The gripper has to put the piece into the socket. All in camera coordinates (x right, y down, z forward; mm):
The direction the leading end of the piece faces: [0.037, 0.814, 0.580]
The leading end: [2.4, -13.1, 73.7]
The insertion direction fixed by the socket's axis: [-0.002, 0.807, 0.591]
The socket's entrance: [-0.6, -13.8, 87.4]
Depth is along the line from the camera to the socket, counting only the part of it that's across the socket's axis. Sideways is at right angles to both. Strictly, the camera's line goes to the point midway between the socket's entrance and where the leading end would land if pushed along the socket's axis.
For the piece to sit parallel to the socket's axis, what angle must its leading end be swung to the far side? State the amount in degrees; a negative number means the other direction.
1
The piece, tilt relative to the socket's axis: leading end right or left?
Right
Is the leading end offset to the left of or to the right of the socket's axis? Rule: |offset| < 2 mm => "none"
Right
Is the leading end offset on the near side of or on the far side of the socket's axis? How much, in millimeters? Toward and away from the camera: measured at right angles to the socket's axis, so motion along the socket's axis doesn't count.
11.4 mm to the near side
